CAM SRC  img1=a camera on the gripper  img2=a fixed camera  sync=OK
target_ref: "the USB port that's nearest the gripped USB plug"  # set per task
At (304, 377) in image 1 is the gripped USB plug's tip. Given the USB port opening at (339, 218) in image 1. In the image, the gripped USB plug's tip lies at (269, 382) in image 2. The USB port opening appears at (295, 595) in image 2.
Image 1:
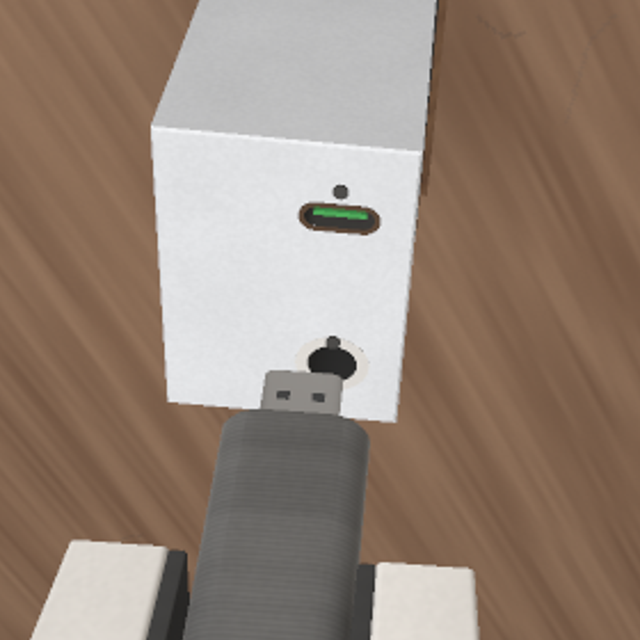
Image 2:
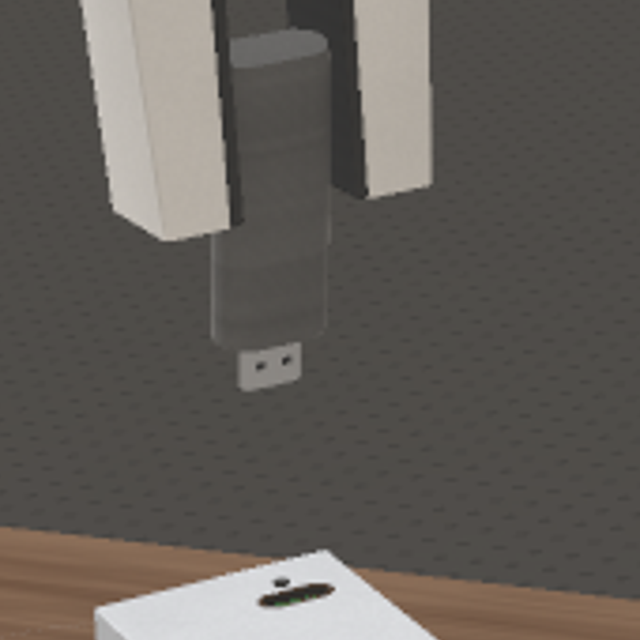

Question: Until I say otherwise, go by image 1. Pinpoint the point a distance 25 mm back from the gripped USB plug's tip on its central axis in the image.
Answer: (274, 597)
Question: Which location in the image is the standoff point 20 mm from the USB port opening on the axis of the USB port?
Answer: (321, 329)
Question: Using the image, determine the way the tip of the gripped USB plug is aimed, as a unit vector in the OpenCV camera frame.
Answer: [0.04, -0.72, 0.70]
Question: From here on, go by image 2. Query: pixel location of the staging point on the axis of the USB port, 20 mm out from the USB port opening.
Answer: (284, 449)
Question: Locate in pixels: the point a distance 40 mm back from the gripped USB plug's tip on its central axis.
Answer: (269, 92)
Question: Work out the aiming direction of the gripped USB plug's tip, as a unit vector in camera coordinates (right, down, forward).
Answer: [0.00, 0.91, 0.41]
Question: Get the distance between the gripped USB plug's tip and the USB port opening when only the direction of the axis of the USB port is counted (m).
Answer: 0.0288 m
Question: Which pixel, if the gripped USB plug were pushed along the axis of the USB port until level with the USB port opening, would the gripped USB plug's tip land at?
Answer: (285, 594)
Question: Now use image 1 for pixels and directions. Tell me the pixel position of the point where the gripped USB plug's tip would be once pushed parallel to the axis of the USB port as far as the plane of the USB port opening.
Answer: (333, 210)
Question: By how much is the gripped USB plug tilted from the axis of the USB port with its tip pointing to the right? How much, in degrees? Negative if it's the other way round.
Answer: -1
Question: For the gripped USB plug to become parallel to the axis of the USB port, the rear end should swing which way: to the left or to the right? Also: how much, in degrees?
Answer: Left, 1 degree
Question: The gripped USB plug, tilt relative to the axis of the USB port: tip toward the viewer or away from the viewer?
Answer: Toward
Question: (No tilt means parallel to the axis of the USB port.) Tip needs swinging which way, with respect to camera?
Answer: Away from the camera.
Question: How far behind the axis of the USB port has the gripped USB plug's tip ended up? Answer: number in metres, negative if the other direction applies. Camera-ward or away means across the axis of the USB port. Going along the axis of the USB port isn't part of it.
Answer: -0.0011
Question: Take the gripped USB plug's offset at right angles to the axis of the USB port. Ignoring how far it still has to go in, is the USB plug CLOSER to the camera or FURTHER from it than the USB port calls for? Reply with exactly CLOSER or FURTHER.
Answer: CLOSER
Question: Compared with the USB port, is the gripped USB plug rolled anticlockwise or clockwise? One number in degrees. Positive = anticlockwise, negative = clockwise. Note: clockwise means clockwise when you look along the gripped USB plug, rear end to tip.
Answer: 1
